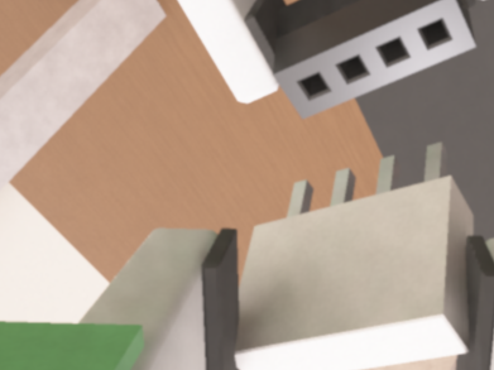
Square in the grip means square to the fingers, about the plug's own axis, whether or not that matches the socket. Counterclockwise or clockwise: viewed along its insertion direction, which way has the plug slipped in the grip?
It has slipped counterclockwise in the grip.
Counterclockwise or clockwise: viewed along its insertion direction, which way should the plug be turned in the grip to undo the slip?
It should be turned clockwise in the grip.
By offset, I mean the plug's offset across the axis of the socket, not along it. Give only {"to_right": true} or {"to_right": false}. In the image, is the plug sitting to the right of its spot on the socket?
{"to_right": false}
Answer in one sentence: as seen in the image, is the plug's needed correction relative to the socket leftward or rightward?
Its needed correction is rightward.
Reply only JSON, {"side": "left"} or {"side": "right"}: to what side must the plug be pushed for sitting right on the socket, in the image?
{"side": "right"}
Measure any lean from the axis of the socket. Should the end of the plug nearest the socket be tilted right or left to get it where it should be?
left
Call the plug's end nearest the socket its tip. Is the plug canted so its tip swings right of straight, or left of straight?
Right
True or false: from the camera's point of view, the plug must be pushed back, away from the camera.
False
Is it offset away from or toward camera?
Away
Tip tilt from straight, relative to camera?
4.7° toward the camera.
